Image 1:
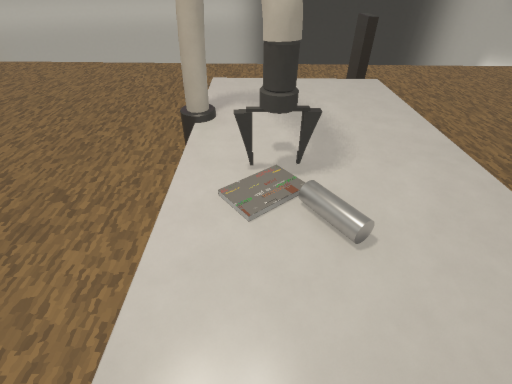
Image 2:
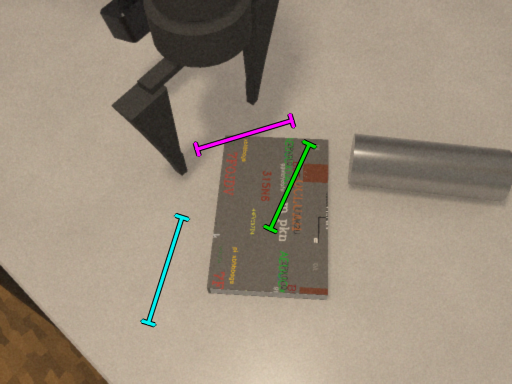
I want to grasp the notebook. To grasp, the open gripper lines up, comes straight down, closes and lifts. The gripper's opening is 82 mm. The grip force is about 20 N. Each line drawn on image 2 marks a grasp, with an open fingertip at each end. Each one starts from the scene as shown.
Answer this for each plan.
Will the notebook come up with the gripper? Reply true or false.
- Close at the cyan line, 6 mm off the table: false
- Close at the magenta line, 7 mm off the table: false
